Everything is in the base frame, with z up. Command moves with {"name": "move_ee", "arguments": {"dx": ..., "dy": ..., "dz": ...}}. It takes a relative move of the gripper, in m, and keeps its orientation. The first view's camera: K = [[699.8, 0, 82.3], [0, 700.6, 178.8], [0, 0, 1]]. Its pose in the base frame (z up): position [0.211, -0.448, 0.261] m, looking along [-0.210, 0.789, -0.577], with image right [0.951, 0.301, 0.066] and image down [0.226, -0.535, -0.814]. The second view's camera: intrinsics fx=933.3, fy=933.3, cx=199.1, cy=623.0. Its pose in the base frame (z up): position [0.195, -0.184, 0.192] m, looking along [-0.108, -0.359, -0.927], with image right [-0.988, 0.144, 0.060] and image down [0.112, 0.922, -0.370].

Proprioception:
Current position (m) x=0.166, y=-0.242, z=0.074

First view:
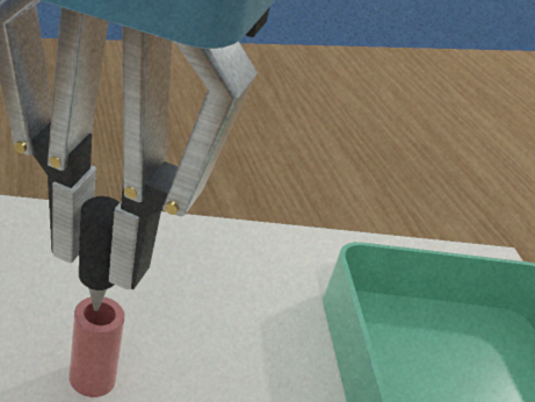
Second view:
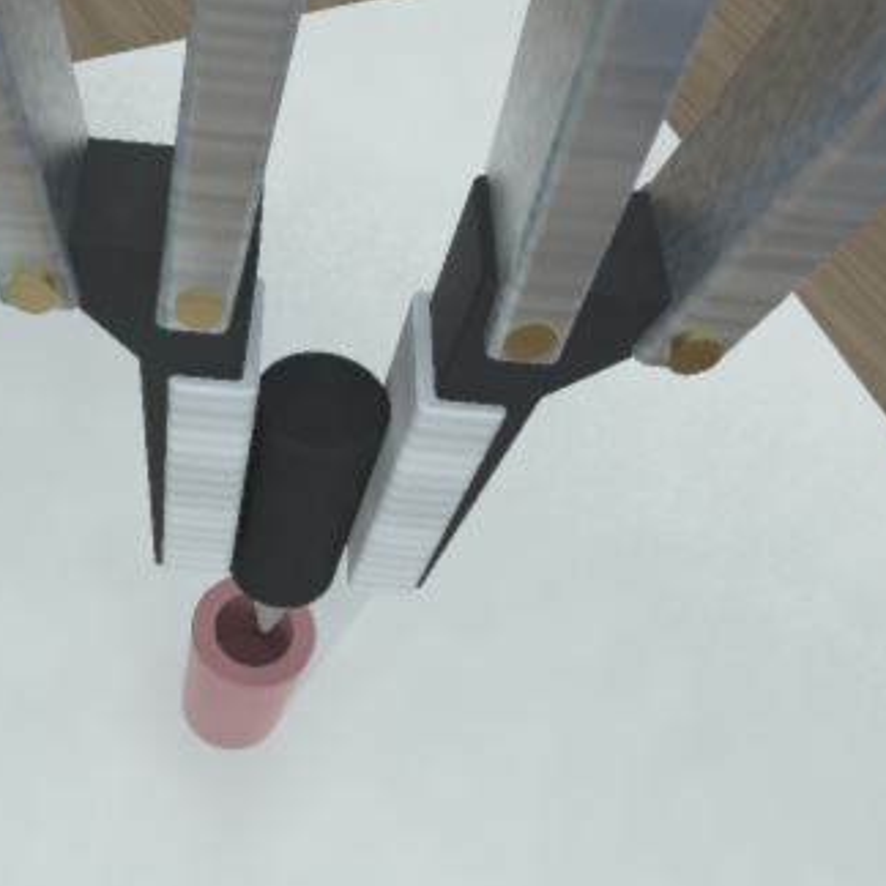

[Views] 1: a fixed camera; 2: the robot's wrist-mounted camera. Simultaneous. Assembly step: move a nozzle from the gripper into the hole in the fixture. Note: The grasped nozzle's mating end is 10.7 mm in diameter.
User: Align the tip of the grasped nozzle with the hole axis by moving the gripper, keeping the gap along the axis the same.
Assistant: {"name": "move_ee", "arguments": {"dx": 0.002, "dy": 0.000, "dz": 0.000}}
